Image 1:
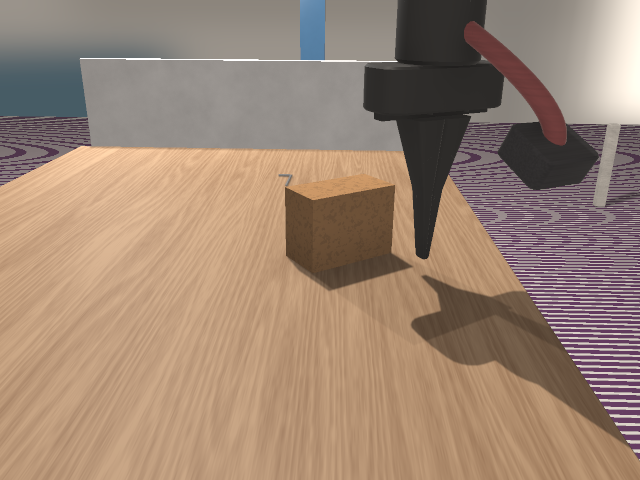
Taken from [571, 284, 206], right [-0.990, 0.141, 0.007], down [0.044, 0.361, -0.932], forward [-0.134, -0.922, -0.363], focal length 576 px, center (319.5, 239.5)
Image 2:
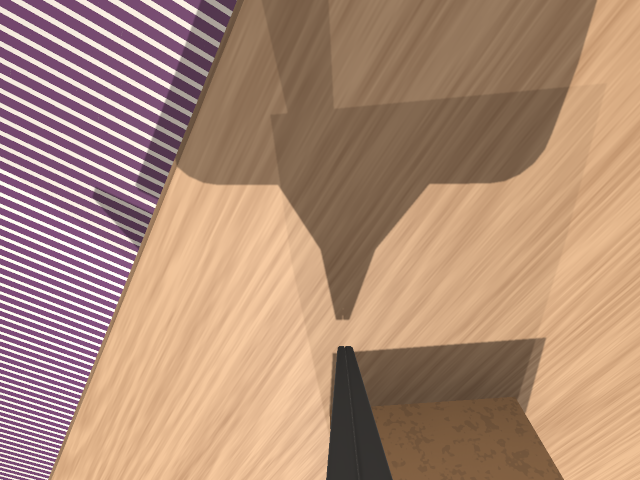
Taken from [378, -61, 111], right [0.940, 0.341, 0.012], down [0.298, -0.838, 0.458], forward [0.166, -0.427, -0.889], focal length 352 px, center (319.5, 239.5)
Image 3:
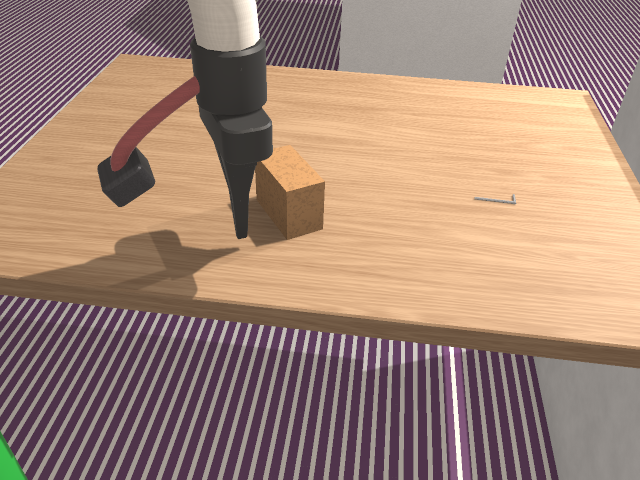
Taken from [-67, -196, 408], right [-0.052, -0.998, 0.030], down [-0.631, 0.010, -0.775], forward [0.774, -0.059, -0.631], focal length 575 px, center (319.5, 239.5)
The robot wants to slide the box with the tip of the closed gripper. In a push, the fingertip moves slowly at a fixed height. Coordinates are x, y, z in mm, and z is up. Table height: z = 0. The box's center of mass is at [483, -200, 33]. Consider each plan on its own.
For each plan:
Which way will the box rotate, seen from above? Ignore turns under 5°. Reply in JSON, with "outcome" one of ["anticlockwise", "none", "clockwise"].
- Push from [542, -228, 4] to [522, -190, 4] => {"outcome": "anticlockwise"}
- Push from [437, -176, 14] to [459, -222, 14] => {"outcome": "anticlockwise"}
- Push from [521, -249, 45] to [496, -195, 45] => {"outcome": "anticlockwise"}
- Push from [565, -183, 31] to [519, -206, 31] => {"outcome": "clockwise"}
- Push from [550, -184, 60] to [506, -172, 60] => {"outcome": "anticlockwise"}
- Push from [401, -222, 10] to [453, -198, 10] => {"outcome": "clockwise"}
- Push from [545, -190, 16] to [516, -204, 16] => {"outcome": "clockwise"}
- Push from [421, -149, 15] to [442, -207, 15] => {"outcome": "anticlockwise"}
